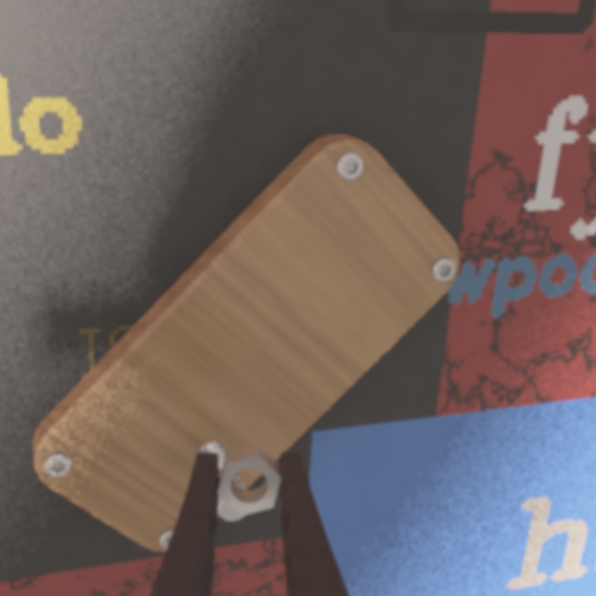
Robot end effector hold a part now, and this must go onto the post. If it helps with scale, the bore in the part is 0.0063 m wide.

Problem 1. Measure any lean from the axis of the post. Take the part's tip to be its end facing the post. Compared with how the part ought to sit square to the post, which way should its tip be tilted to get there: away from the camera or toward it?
Toward it
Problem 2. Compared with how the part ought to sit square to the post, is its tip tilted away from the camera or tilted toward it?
Away from the camera
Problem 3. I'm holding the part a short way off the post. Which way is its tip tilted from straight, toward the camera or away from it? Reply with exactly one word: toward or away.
away
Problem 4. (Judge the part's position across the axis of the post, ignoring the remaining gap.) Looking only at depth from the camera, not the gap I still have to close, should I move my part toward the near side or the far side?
Toward the far side.
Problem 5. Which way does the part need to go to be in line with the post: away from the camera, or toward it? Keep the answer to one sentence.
It needs to go away from the camera.
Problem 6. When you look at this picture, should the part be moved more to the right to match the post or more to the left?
left
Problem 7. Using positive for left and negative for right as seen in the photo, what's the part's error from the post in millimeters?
-4.8 mm
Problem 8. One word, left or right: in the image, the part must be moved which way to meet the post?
left
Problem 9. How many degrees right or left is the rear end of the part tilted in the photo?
10.4° left.
